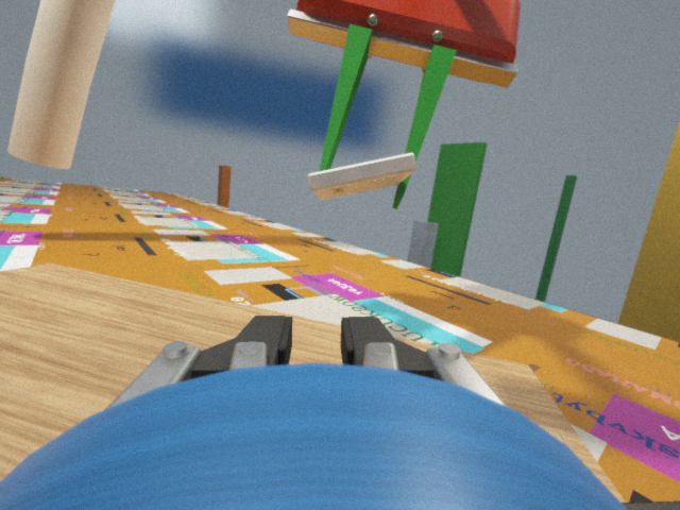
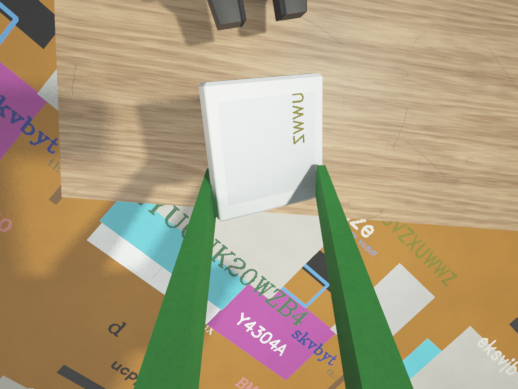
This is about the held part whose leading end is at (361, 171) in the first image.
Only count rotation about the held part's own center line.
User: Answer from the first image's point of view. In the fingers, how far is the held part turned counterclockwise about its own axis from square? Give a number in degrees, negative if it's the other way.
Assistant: 26

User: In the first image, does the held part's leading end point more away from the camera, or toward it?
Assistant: toward
